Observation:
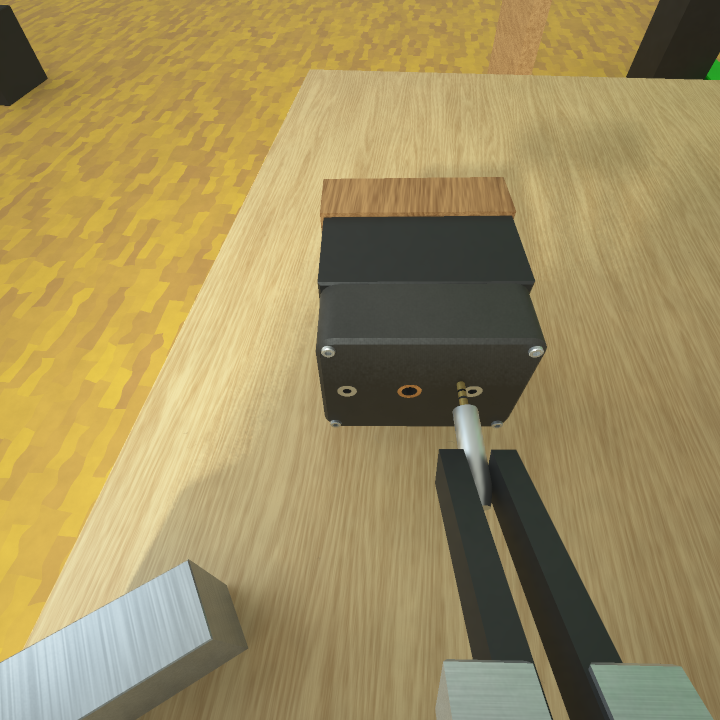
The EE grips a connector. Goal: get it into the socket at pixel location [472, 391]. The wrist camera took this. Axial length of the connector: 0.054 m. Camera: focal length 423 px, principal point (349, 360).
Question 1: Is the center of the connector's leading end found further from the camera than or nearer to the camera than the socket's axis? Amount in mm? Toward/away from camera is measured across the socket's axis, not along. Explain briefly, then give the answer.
Tip at (460, 382), socket at (472, 391)
Gap along the axis ≈ 1.1 mm
Pushed straight in, it lands at (460, 380)
Its miss has a component of 12.5 px nearer to the camera
Scale that way ≈ 1.22 px/mm
Offset = 12.5 / 1.22 = 10.2 mm
So: 10.2 mm nearer

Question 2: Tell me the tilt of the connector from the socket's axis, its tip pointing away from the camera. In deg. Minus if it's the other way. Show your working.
Tip at (460, 382)
30 mm back along its center line: (471, 446)
If it were straight, that would be at (471, 446)
The difference has a component of 0.0 px nearer to the camera
At about 1.1 px/mm, that's 0.0 / 1.1 = 0.0 mm
Its tail end leans asin(0.0 / 30) = 0° that way
So: 0
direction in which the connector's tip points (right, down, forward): [0.02, -0.80, 0.60]
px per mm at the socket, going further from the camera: 1.2
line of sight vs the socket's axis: 58°
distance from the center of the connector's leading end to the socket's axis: 11.2 mm
